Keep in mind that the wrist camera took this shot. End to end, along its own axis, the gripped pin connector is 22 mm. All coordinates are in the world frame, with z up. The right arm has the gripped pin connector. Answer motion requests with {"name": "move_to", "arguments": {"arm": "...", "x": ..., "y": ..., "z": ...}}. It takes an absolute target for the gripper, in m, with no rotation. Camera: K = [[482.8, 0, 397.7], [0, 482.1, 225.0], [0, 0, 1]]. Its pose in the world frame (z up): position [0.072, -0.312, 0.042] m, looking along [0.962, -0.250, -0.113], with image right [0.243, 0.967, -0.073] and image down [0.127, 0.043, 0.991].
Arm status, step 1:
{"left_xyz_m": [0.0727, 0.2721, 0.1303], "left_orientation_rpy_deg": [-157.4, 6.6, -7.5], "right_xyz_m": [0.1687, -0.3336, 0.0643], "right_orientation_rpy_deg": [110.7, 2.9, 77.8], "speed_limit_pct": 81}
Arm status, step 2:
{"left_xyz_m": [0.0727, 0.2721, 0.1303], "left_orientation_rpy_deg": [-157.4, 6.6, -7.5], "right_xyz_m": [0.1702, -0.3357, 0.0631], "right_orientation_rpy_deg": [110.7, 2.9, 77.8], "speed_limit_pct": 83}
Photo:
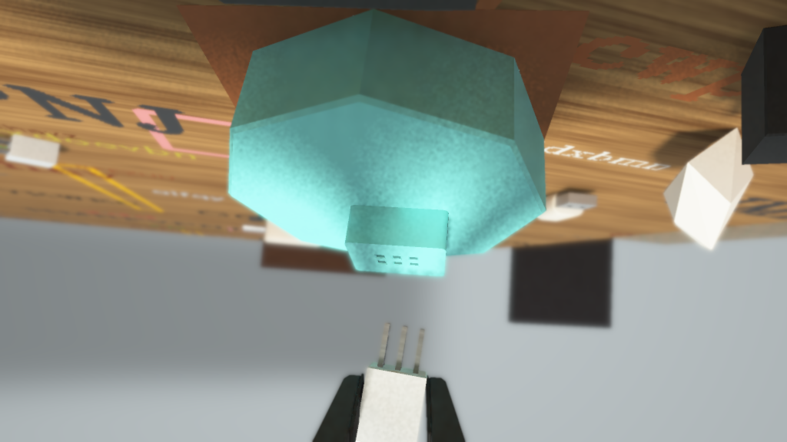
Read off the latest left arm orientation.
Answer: [-157.4, 6.6, -7.5]
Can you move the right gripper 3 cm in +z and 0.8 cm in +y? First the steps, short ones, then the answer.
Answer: Now at [0.1702, -0.3357, 0.0631]
Move by [0.0000, 0.0080, 0.0300]
x: 0.1702 + 0.0000 = 0.1702
y: -0.3357 + 0.0080 = -0.3277
z: 0.0631 + 0.0300 = 0.0931
=> {"name": "move_to", "arguments": {"arm": "right", "x": 0.1702, "y": -0.3277, "z": 0.0931}}
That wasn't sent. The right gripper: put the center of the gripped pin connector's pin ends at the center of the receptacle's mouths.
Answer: {"name": "move_to", "arguments": {"arm": "right", "x": 0.1735, "y": -0.3392, "z": 0.0500}}
